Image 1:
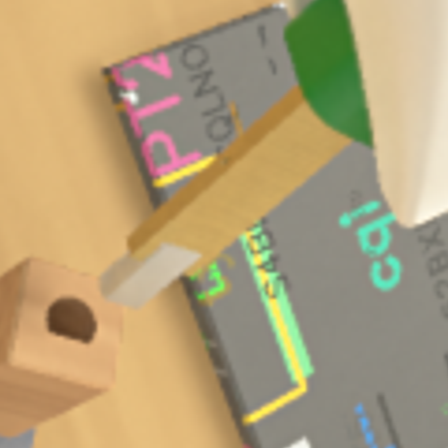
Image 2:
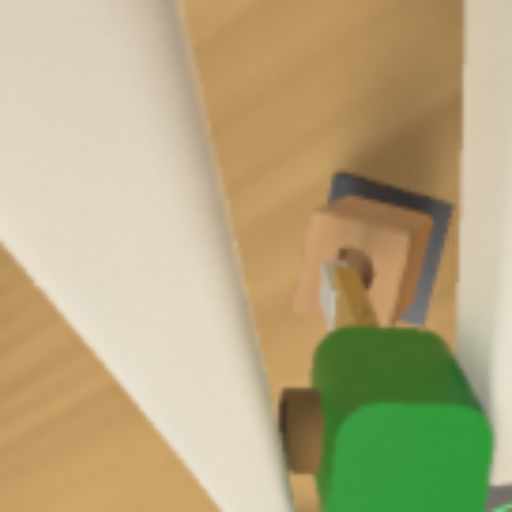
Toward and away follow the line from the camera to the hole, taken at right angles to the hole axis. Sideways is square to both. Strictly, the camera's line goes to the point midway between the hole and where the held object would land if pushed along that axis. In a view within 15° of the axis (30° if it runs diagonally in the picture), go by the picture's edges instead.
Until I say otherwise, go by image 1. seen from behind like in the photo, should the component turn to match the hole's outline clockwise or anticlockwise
clockwise
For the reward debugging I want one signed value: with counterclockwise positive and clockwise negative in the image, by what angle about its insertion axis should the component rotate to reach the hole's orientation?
-7°
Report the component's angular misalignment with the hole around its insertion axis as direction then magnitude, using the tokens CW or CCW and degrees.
CCW 7
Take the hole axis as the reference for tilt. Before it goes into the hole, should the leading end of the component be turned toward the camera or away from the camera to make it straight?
away
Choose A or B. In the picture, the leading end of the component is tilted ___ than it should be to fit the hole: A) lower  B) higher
A
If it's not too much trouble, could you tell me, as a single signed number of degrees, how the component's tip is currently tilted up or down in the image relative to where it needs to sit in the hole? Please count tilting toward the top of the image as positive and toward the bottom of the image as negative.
-8°
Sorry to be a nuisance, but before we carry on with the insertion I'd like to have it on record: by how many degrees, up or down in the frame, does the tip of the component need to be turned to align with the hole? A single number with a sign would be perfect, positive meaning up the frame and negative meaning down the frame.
+8°
